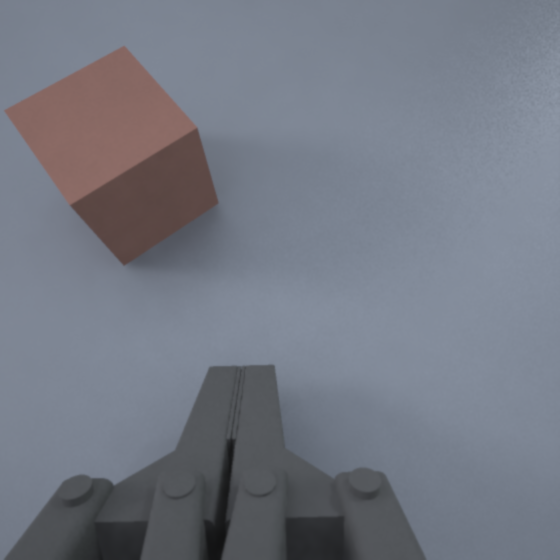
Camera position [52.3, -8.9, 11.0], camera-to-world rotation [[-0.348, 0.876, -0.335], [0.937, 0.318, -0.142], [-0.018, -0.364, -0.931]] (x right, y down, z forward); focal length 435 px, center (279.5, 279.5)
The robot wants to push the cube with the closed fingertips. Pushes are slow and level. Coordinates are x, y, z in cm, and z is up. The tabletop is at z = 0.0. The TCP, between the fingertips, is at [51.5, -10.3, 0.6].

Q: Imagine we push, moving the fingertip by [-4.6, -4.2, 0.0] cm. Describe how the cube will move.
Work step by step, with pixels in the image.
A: The push goes from [243, 393] to [168, 182].
In the image, it goes mostly up.
The center of mass is at [124, 162]. Projected to the push's height, it's at [136, 184].
The push's line passes right of the center of mass.
Pushing up, right of the center of mass, turns it counterclockwise.
Answer: It slides, and turns counterclockwise by about 20° (seen from above).
